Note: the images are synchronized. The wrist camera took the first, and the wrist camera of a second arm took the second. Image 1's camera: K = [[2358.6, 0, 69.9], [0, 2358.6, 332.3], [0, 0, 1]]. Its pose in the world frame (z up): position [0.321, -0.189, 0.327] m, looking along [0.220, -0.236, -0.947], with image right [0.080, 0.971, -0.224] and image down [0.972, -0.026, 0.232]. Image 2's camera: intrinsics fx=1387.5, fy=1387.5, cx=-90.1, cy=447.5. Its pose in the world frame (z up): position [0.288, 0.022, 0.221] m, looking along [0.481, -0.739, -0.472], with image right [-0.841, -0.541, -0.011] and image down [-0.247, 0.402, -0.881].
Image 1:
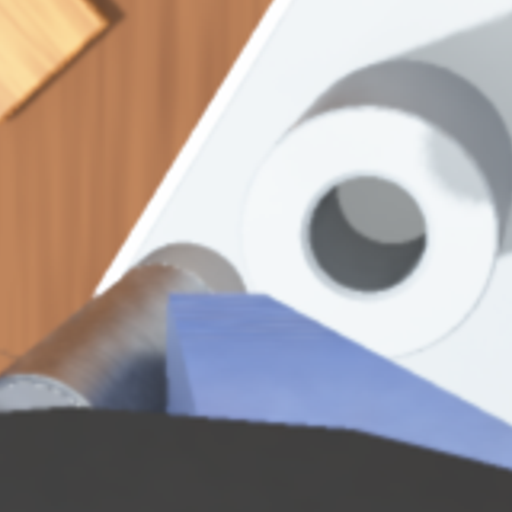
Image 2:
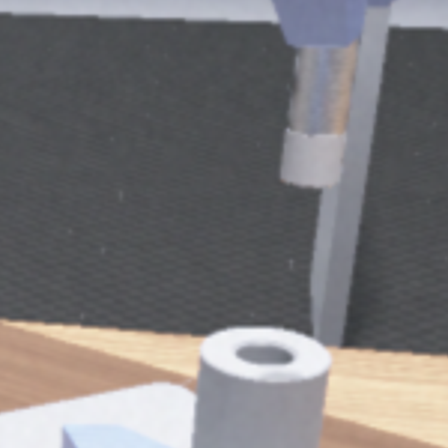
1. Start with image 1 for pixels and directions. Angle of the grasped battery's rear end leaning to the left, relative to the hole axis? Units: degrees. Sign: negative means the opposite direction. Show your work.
Tip at (187, 304)
30 mm back along its center line: (88, 398)
If it were straight, that would be at (111, 399)
The difference has a component of 22.6 px to the left
At about 14.13 px/mm, that's 22.6 / 14.13 = 1.6 mm
Its rear end leans asin(1.6 / 30) = 3° that way, so its tip points to the right
Final answer: 3

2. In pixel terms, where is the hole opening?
(367, 236)

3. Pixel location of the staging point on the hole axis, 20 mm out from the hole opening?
(342, 282)

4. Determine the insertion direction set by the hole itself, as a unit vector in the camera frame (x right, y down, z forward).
[0.22, -0.23, 0.95]

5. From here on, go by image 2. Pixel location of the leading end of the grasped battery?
(309, 180)

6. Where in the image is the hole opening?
(265, 352)

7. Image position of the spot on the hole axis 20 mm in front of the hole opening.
(277, 251)

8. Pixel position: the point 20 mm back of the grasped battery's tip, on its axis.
(325, 69)

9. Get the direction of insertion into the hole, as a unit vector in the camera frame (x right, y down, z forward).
[0.01, 0.88, 0.47]

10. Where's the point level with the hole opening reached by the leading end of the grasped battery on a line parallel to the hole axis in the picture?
(289, 332)

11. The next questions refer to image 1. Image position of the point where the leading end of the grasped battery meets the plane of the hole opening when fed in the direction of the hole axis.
(244, 232)
